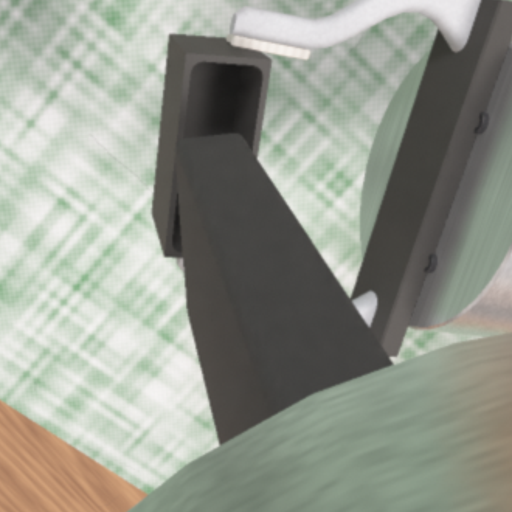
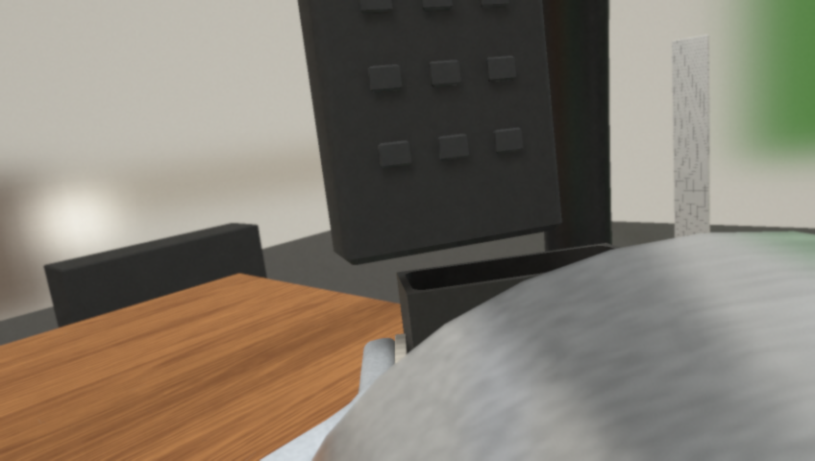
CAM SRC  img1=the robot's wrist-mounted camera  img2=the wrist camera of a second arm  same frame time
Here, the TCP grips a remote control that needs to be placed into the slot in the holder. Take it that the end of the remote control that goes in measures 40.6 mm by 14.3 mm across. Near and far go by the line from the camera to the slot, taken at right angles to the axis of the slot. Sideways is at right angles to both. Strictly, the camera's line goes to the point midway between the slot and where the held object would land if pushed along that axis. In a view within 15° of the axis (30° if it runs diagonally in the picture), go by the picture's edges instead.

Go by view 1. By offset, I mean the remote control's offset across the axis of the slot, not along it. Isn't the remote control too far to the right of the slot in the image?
No
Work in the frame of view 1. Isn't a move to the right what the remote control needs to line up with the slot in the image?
Yes
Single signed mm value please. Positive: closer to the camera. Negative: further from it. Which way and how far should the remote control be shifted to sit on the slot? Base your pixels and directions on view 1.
11
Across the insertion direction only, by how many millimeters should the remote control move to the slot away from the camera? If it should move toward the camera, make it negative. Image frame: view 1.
-11 mm
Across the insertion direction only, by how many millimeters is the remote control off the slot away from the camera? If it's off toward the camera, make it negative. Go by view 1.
+11 mm
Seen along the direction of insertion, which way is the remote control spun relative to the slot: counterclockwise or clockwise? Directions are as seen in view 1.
It's spun counterclockwise.
